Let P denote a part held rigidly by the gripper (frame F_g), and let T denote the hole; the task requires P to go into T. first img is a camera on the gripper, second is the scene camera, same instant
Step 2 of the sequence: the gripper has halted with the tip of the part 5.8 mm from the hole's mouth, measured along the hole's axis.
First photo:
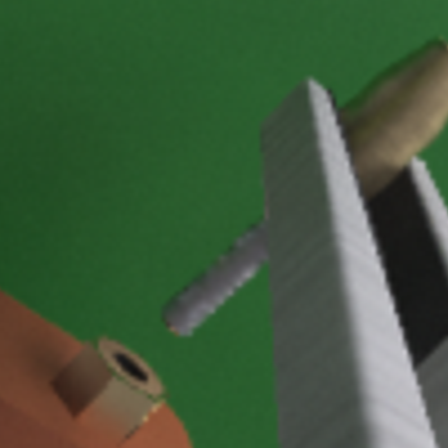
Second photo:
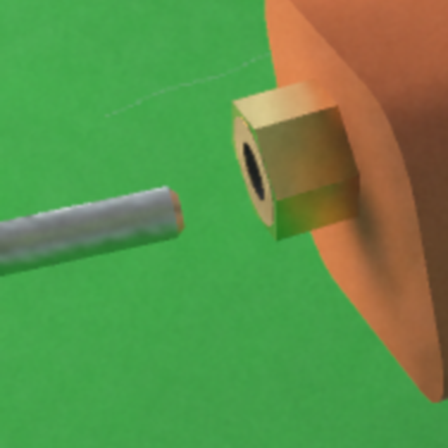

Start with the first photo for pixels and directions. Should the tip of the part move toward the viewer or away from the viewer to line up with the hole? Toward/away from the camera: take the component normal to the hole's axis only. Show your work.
The first photo: tip at (170, 324), hole at (130, 367)
The second photo: tip at (180, 210), hole at (254, 171)
Let g be the gap along the axis, d the offset away from the first photo's camera, and s the offset to the right in the first photo
s ≈ 0.0 mm
In the first photo it looks 6.2 mm out along the axis: 0.95 g + 0.31 d = 6.2
In the second photo it looks 1.3 mm across the axis (down is positive): 0.62 d - 0.79 s = 1.3
Solving: g = 5.8 mm, d = 2.1 mm
Answer: toward
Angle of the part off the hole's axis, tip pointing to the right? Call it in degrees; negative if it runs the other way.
-6
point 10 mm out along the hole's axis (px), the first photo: (192, 299)
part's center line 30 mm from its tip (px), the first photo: (380, 130)
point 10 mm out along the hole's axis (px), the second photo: (123, 210)
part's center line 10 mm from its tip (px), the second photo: (43, 240)
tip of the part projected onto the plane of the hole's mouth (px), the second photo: (254, 188)
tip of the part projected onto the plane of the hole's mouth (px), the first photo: (134, 363)
